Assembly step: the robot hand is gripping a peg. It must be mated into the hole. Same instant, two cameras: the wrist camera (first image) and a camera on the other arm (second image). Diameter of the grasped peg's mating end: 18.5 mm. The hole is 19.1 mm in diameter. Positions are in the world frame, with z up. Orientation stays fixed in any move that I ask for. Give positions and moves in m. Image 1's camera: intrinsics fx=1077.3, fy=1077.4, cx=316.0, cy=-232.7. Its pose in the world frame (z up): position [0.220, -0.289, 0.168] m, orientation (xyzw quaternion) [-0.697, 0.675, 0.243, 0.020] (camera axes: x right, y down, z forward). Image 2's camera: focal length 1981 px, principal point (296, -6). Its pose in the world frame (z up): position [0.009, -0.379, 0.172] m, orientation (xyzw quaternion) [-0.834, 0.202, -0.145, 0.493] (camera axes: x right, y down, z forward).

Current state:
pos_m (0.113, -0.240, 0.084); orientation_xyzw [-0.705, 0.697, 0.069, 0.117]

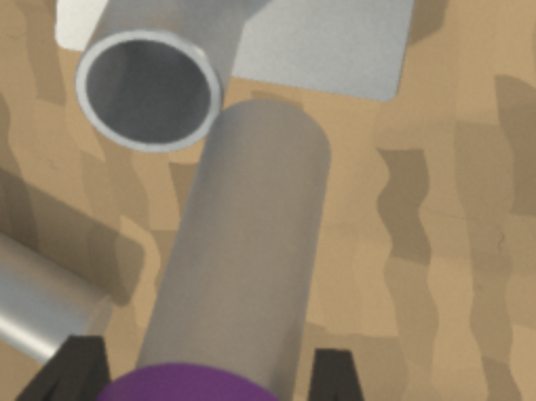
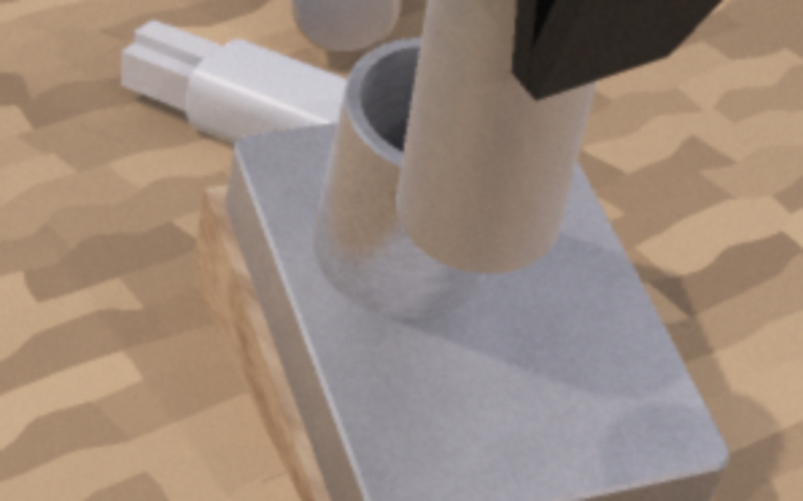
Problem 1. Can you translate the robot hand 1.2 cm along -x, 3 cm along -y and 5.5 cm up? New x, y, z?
(0.101, -0.270, 0.139)
